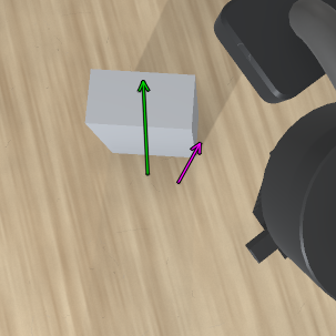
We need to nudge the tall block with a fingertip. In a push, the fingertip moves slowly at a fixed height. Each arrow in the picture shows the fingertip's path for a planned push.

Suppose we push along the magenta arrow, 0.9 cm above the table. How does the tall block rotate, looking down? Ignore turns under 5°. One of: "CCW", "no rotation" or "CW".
CCW
